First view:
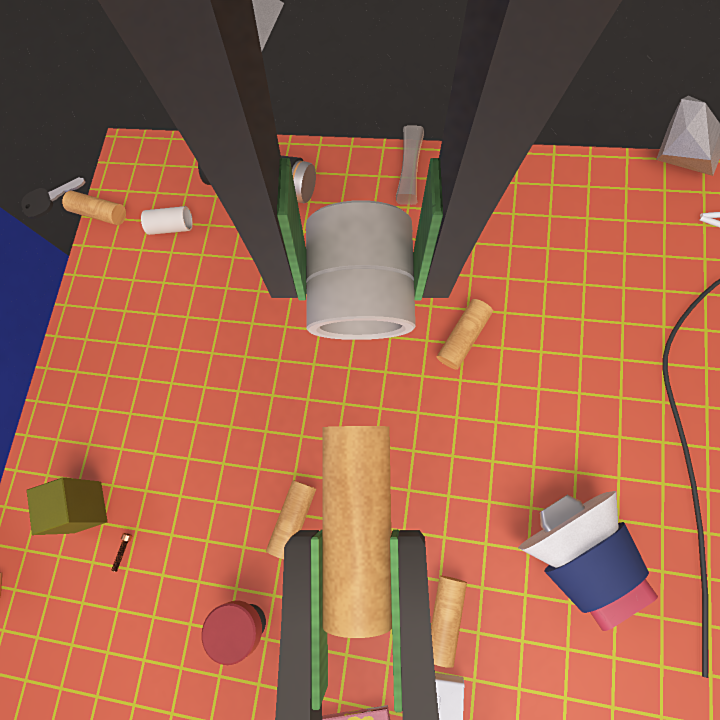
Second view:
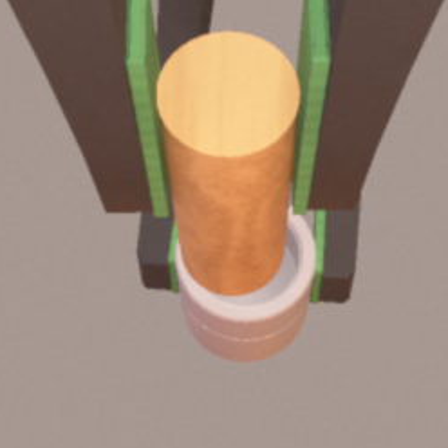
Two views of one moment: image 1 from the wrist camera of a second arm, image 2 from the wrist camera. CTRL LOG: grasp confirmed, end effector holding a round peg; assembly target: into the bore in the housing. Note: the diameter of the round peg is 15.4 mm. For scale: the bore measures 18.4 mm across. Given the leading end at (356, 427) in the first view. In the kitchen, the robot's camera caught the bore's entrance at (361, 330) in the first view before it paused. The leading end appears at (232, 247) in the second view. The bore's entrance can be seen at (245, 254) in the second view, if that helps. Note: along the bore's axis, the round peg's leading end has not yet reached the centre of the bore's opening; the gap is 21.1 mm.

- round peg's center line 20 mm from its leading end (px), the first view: (356, 516)
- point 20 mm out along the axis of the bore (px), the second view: (246, 204)
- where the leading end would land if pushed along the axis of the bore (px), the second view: (233, 295)
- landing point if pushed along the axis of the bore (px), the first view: (354, 336)
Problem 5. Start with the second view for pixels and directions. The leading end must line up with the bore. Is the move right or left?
right
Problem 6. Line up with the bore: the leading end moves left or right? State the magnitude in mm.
2.1 mm right
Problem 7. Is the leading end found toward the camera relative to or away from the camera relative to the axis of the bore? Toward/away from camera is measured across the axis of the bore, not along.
toward
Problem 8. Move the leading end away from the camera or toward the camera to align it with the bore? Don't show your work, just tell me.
away
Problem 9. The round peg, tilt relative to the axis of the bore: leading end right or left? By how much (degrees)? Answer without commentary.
0°
